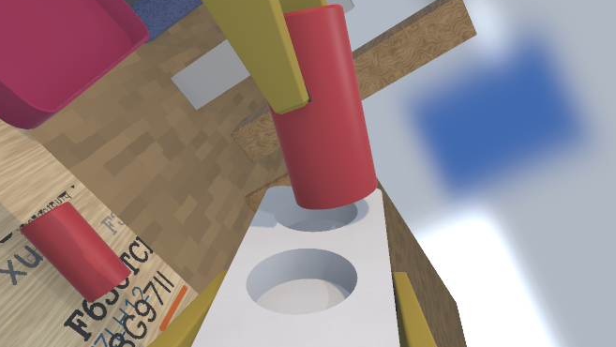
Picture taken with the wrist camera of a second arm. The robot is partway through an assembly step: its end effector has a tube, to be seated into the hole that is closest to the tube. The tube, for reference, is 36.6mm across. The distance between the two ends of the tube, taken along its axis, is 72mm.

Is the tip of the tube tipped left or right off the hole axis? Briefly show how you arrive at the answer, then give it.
Tip at [336, 191]
50 mm back along its center line: [308, 74]
If it were straight, that would be at [335, 72]
The difference has a component of 27.1 px left
At about 2.59 px/mm, that's 27.1 / 2.59 = 10.5 mm
Its tail end leans asin(10.5 / 50) = 12° that way, so its tip points right
Final answer: right
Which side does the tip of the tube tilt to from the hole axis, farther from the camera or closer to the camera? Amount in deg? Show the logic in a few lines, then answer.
If it were straight, the tube would be seen about 66° from end-on
It's seen about 70° from end-on
Its tail end leans 70 - 66 = 4° farther from the camera, so its tip points closer to the camera
Final answer: 4 degrees closer
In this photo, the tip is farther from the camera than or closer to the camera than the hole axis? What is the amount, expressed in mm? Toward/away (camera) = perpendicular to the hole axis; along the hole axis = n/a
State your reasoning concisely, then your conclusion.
Tip at [336, 191], hole at [316, 211]
Gap along the axis ≈ 9.0 mm
Pushed straight in, it lands at [336, 209]
Its miss has a component of 1.0 px farther from the camera
Scale that way ≈ 1.01 px/mm
Offset = 1.0 / 1.01 = 1.0 mm
Final answer: 1.0 mm farther
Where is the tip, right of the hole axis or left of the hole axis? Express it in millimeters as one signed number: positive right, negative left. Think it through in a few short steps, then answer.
Tip at [336, 191], hole at [316, 211]
Gap along the axis ≈ 9.0 mm
Pushed straight in, it lands at [336, 209]
Its miss has a component of 20.8 px right
Scale that way ≈ 2.25 px/mm
Offset = 20.8 / 2.25 = 9.2 mm
Final answer: 9.2
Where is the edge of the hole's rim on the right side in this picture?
[357, 210]
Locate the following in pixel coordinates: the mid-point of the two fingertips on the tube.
[314, 91]
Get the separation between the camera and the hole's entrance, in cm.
18.6 cm
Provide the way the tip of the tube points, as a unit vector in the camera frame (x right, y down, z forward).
[0.19, 0.90, 0.40]
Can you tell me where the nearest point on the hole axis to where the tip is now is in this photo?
[315, 192]
